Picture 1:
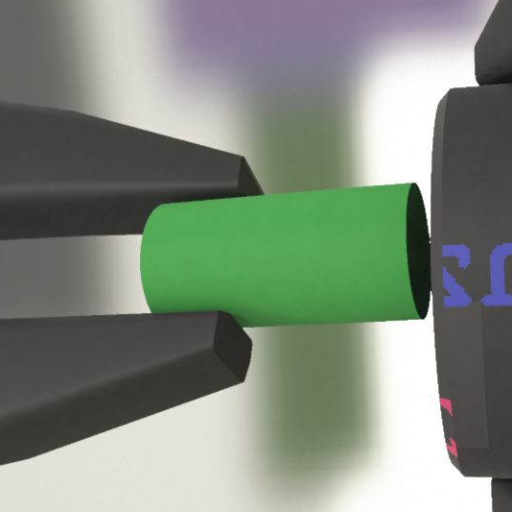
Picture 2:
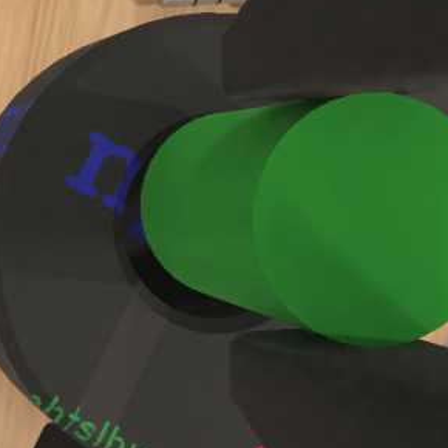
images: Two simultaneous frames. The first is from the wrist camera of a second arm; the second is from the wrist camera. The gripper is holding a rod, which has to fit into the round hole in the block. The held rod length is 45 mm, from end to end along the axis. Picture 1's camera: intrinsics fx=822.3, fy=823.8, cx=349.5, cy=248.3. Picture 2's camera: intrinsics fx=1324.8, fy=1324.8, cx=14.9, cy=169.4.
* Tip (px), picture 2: (231, 204)
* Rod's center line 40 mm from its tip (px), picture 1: (197, 265)
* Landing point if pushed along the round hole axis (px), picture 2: (217, 203)
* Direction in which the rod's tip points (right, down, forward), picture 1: [0.96, -0.07, -0.26]
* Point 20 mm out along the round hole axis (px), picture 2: (280, 230)
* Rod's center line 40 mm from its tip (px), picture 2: (355, 217)
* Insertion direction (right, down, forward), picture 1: [0.98, -0.04, -0.21]
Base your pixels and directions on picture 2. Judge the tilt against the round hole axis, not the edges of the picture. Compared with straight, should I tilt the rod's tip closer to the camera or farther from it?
Closer to the camera.
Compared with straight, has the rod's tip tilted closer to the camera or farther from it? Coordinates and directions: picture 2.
Farther from the camera.
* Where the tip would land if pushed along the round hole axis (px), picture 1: (451, 249)
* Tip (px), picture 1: (419, 250)
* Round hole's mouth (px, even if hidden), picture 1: (450, 262)
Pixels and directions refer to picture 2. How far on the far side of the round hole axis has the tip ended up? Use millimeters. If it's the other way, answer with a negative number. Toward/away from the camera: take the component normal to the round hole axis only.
-0.7
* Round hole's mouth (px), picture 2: (220, 223)
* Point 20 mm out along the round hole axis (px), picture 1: (330, 266)
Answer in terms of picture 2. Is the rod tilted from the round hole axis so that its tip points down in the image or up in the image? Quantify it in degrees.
Up, 0.4°
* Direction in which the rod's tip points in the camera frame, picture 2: [-0.13, 0.00, 0.99]
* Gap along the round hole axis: 5.2 mm
